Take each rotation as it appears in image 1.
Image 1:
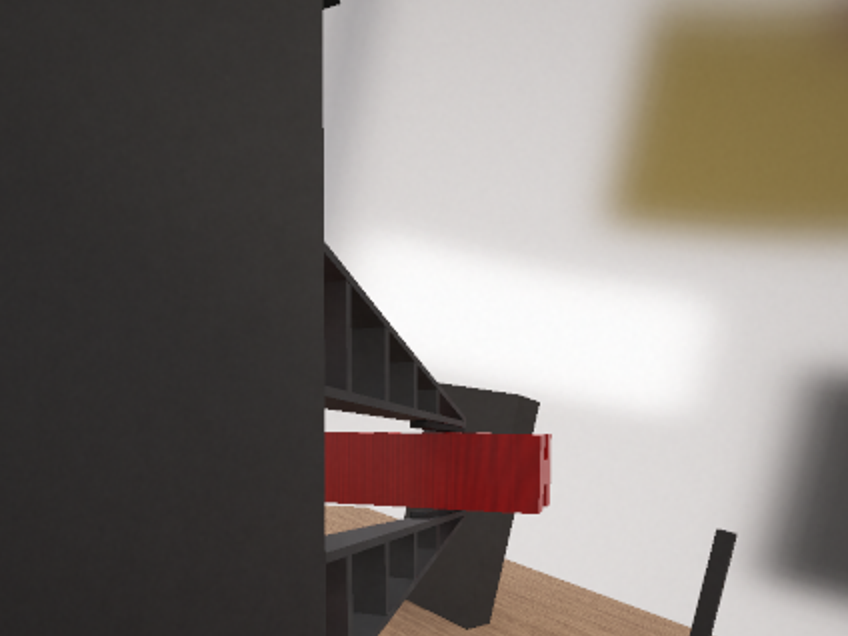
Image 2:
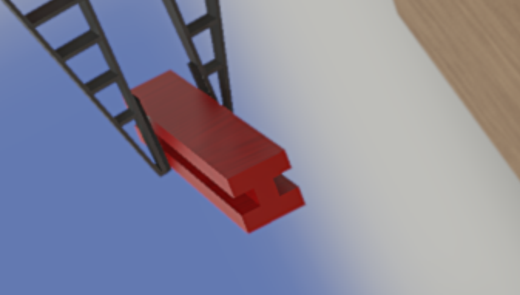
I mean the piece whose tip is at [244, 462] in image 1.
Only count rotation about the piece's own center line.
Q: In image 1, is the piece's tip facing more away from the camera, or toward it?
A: Away
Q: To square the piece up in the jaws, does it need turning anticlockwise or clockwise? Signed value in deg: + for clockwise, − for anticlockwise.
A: 3
